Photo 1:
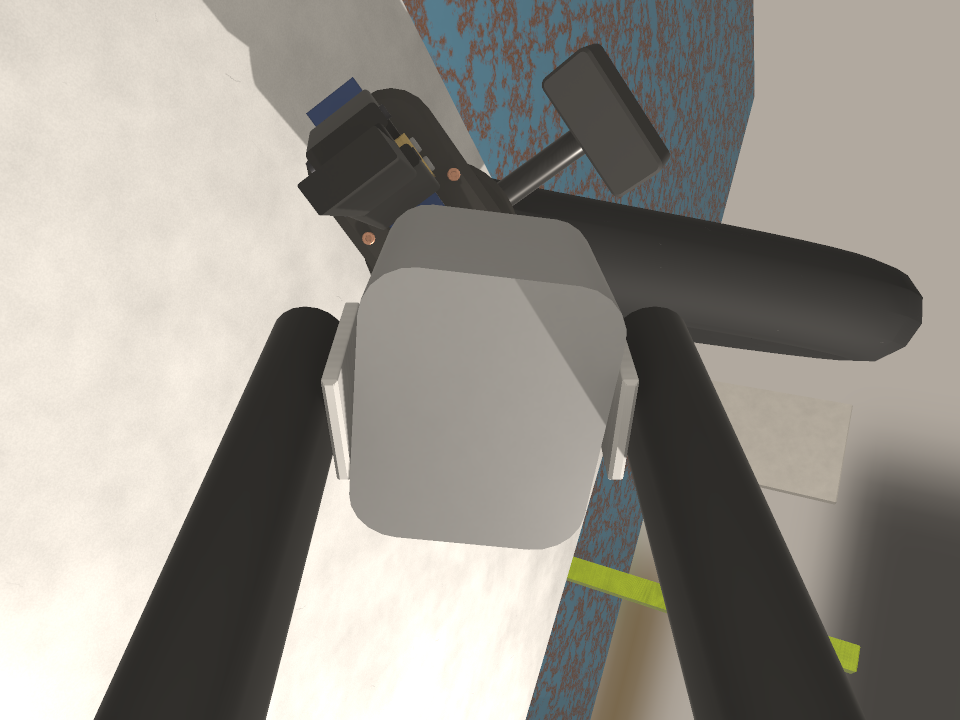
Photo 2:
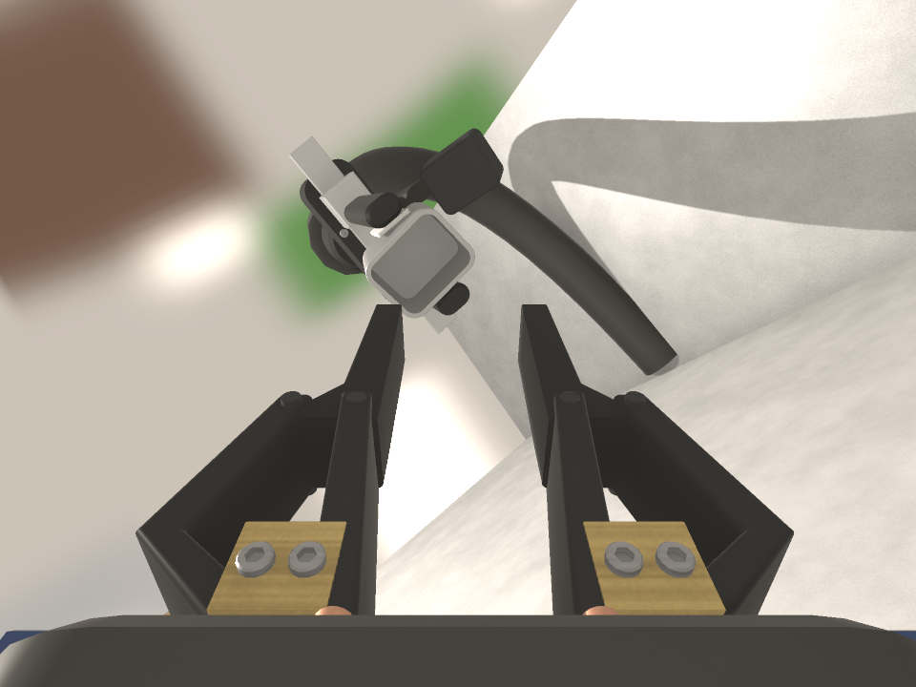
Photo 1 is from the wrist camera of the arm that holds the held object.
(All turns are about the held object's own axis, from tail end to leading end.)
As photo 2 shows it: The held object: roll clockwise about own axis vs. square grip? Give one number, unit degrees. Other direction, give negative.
-7

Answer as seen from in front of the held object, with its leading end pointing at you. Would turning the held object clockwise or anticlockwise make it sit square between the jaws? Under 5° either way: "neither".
clockwise
